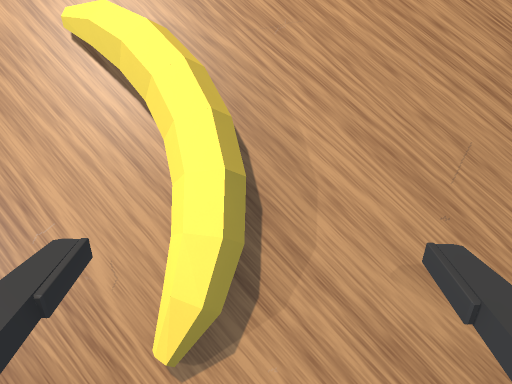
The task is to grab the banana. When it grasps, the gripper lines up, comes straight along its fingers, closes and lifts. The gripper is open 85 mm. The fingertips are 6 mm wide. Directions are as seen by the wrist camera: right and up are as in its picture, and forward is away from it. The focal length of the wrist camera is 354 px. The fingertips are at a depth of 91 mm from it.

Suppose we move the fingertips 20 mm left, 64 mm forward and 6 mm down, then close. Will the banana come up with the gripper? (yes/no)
yes

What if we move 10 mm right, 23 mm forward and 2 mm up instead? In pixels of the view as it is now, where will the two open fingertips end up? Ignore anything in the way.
(156, 231) and (422, 234)

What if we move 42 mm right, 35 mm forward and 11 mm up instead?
(255, 201) and (495, 204)

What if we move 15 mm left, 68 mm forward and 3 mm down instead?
(127, 229) and (317, 232)

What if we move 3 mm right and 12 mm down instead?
(102, 294) and (434, 299)

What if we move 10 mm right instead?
(130, 248) and (462, 253)

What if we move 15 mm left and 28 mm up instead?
(31, 136) and (363, 141)

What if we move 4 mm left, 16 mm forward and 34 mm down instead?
(104, 349) and (386, 354)
